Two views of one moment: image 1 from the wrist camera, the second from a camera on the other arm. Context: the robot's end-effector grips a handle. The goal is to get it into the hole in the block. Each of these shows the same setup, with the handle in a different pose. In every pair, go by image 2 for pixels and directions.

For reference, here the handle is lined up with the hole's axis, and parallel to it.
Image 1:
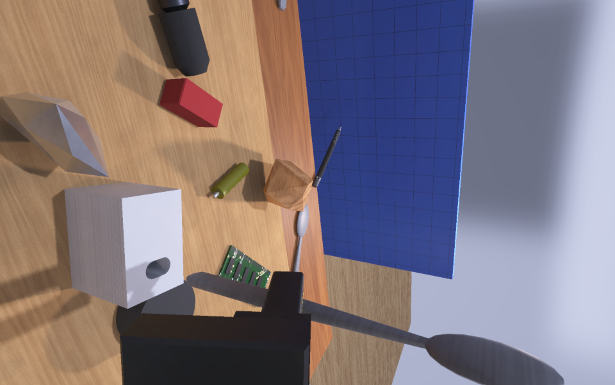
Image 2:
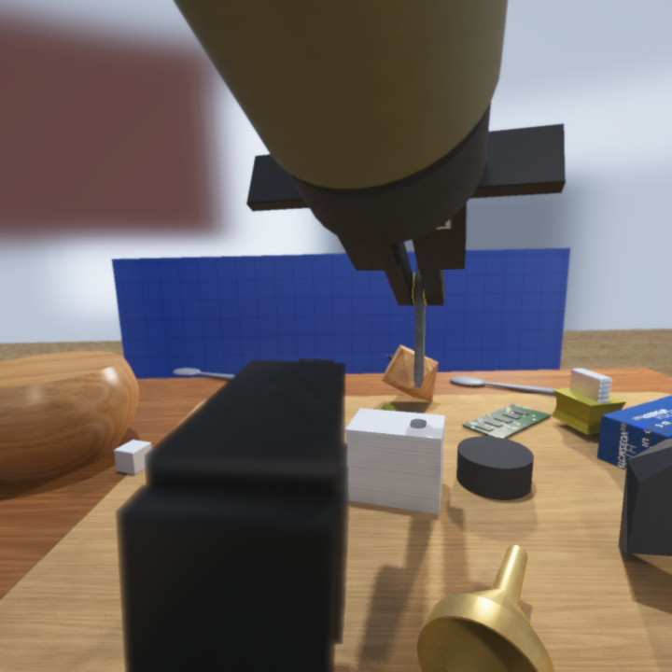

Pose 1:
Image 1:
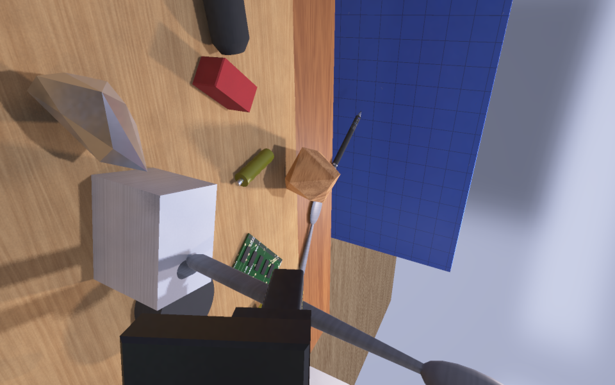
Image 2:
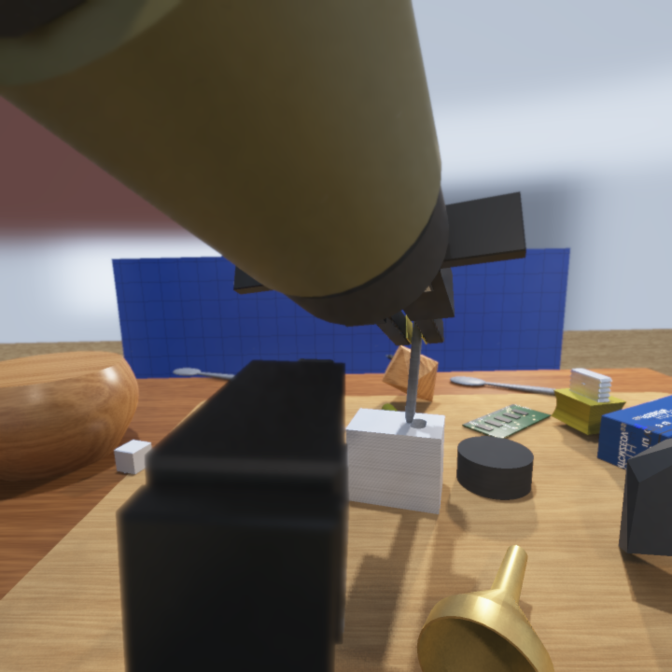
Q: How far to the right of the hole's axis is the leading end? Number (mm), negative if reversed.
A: -5.4

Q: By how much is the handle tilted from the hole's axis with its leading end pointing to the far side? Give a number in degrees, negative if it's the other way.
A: 0

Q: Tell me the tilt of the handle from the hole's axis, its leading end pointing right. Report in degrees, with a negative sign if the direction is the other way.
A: -4

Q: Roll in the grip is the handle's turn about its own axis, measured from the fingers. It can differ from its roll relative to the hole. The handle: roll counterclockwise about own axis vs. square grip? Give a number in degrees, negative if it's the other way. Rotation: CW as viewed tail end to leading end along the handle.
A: 0

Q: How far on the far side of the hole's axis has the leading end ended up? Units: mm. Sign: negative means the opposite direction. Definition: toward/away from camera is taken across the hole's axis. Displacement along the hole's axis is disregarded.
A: +0.7

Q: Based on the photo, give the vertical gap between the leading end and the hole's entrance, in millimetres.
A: 0.9
